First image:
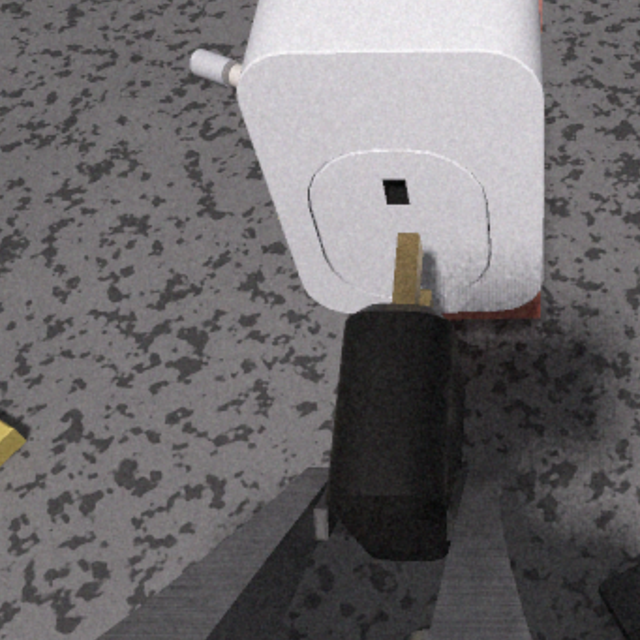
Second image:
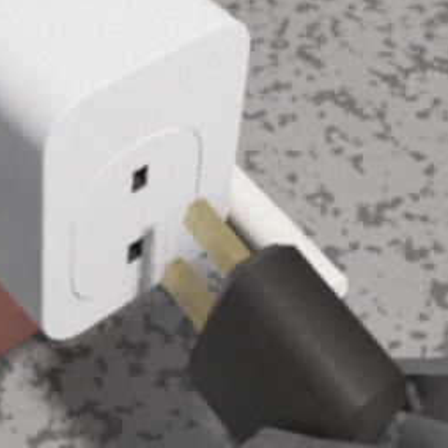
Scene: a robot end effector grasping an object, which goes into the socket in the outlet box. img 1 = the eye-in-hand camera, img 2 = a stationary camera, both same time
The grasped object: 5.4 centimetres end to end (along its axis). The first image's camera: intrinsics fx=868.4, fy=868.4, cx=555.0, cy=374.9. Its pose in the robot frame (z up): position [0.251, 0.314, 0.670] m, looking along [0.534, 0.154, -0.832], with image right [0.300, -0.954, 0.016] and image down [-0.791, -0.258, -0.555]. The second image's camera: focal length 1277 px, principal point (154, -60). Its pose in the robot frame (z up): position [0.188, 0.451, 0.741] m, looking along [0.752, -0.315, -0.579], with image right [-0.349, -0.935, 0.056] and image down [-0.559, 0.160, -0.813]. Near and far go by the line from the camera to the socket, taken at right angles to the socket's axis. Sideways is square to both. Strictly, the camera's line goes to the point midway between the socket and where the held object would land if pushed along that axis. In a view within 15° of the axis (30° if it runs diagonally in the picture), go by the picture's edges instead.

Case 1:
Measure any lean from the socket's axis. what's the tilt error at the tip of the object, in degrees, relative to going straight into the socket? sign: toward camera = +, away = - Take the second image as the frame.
+8.5°

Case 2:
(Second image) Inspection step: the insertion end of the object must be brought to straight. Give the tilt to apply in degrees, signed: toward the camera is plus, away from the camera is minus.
-8.5°

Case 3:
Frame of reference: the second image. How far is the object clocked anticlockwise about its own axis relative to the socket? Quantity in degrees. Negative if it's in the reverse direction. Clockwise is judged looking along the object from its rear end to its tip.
-1.1

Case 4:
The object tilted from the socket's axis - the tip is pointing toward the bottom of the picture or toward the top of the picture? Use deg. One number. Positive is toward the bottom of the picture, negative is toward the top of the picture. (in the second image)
-8.1

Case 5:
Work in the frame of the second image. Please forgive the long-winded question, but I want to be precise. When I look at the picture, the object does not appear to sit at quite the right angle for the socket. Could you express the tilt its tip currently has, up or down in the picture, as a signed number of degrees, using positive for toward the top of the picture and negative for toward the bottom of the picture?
+8.1°

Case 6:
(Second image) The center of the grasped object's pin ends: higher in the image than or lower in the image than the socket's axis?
Higher

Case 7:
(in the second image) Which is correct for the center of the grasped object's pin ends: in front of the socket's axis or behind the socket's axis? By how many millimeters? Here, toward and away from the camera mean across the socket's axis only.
Behind, 2 mm

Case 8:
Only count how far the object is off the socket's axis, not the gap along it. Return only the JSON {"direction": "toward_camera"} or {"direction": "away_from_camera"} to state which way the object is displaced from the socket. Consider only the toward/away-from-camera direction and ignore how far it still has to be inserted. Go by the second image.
{"direction": "away_from_camera"}

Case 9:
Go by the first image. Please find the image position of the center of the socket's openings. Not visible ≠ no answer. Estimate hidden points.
(403, 231)

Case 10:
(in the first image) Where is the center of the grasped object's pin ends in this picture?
(417, 269)

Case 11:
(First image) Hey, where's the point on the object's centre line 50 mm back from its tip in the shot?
(398, 518)

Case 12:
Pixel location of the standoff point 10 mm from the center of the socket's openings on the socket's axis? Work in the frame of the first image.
(400, 268)

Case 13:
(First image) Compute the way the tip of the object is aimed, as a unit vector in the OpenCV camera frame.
[0.01, -0.93, 0.38]

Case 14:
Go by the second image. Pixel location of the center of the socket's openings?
(137, 215)

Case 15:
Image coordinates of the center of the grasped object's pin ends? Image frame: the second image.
(180, 238)

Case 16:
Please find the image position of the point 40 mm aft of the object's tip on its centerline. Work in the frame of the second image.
(305, 395)

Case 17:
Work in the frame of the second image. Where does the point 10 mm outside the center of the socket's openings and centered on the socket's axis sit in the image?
(168, 245)

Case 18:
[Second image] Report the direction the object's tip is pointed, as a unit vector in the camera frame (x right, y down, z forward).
[-0.59, -0.64, 0.50]

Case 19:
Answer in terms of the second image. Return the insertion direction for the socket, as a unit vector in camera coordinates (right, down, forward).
[-0.65, -0.47, 0.60]

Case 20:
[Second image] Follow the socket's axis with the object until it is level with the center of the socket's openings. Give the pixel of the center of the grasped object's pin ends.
(149, 209)

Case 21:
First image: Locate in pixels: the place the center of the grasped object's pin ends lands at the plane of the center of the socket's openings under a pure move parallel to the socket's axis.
(419, 231)
